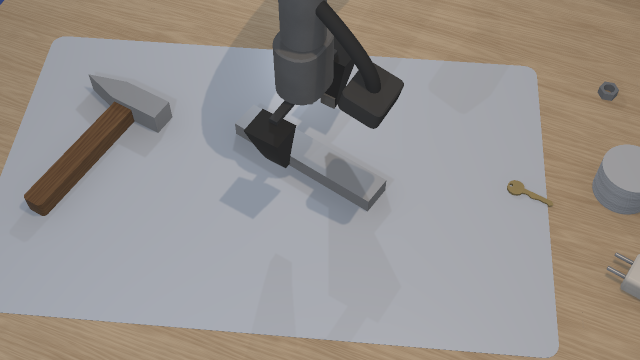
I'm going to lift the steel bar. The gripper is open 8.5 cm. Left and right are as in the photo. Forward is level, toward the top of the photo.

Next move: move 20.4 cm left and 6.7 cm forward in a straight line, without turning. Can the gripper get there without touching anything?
Yes
